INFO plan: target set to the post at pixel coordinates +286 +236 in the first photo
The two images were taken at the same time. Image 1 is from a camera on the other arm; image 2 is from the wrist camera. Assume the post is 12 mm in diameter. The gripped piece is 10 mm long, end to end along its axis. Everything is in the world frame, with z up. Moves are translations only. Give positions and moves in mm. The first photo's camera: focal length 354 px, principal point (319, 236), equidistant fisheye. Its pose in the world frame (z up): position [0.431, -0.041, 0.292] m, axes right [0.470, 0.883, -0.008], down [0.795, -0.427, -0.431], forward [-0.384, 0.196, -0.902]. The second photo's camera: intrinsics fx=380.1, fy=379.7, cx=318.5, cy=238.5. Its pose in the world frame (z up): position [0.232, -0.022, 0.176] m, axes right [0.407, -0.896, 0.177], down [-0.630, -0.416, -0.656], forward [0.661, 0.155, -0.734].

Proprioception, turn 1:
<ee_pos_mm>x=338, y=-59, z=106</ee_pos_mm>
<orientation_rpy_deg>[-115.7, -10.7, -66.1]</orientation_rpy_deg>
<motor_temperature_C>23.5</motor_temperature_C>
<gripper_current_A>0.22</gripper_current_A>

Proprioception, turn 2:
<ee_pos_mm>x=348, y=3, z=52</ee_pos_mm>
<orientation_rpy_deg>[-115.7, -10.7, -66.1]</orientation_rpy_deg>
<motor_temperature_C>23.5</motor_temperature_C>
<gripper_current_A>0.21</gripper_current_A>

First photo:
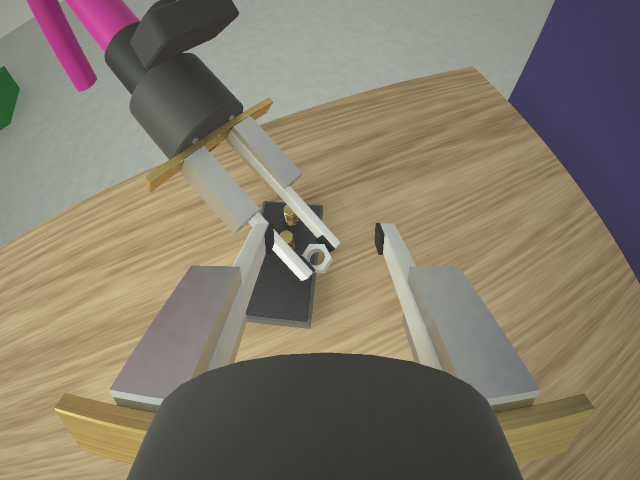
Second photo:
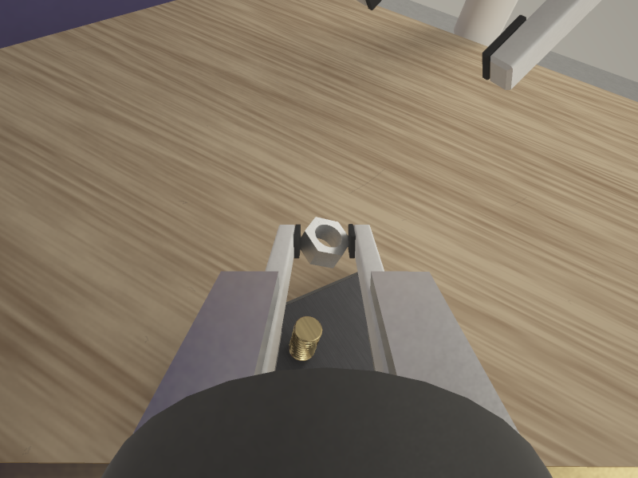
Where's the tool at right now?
x=348, y=3, z=52
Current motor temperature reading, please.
23.5 C
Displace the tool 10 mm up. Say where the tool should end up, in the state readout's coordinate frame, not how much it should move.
x=348, y=3, z=62
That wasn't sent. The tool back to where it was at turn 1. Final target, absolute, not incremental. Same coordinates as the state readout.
x=338, y=-59, z=106
